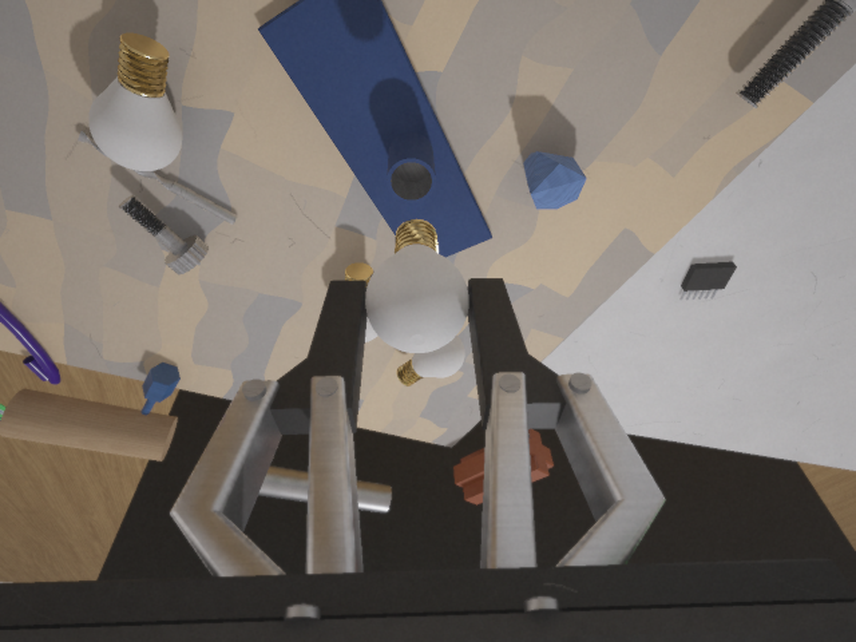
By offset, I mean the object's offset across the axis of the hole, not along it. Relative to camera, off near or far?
Far
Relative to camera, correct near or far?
Near
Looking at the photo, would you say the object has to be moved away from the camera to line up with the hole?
No
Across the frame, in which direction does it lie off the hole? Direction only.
right
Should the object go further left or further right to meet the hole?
left
